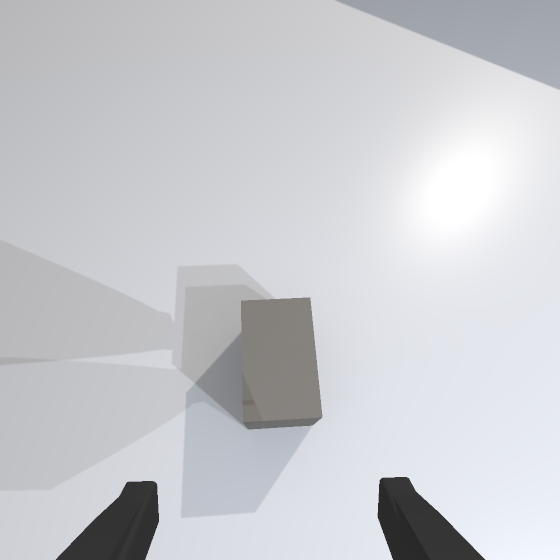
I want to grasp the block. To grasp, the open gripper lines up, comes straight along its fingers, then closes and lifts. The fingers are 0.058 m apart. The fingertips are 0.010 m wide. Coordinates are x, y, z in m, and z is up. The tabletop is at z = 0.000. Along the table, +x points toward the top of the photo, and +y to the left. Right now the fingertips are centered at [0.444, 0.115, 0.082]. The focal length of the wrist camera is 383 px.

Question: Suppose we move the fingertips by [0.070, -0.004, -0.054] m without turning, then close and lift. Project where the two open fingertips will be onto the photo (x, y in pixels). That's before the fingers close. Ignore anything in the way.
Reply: [218, 319] and [341, 319]

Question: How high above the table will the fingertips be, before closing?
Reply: 0.028 m

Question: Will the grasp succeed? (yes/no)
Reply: yes

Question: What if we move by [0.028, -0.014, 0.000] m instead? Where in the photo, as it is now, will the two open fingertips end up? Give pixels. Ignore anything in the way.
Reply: [219, 393] and [414, 391]

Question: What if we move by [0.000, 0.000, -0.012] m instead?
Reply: [169, 497] and [367, 494]

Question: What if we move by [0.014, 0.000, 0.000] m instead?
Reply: [165, 443] and [372, 440]
